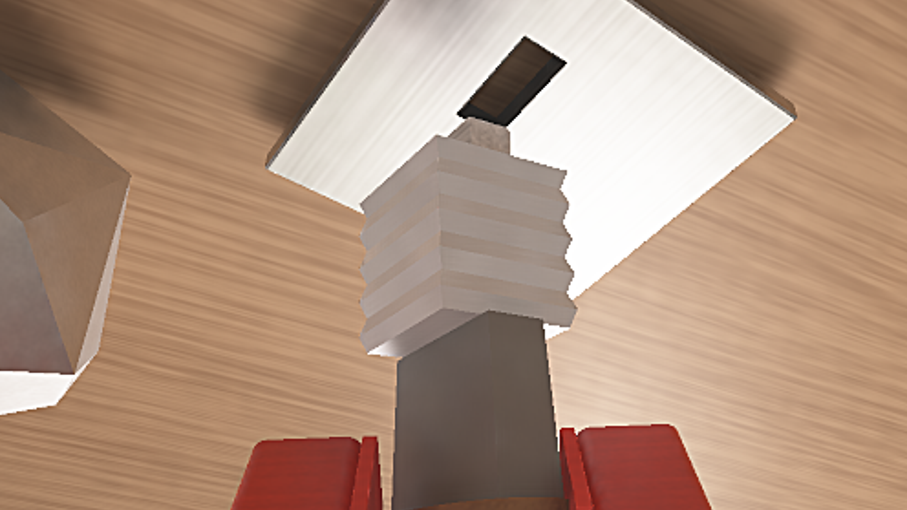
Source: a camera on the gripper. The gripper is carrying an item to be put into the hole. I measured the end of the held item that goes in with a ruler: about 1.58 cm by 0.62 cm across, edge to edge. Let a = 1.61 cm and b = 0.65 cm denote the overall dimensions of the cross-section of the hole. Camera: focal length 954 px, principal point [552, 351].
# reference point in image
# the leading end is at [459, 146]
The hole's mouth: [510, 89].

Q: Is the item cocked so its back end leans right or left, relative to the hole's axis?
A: Right
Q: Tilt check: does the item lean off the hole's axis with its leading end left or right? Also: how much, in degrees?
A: 2° left
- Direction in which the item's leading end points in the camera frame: [-0.06, -0.96, 0.28]
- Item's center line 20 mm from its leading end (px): [464, 283]
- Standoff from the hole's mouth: 13.2 mm
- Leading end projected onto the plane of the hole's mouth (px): [461, 84]
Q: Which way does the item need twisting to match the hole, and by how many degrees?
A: Clockwise, 4°
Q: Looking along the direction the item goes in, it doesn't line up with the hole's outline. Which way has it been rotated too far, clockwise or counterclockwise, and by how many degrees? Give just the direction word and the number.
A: counterclockwise 4
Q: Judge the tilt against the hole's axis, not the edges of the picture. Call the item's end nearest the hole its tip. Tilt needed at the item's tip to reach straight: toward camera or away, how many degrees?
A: Away, 19°
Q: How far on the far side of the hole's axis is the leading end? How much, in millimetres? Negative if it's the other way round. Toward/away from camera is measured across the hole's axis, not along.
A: -0.7
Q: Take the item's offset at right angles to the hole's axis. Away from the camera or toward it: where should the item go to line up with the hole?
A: Away from it
